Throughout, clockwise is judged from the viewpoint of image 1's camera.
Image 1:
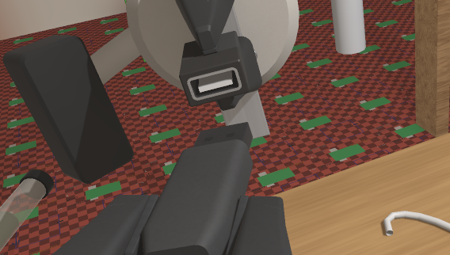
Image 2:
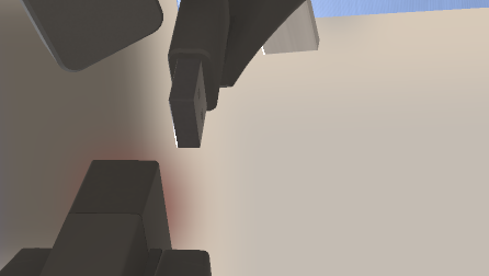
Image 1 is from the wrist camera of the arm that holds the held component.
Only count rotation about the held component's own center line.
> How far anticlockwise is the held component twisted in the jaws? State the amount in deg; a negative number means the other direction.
11
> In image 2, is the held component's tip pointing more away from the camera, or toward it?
toward
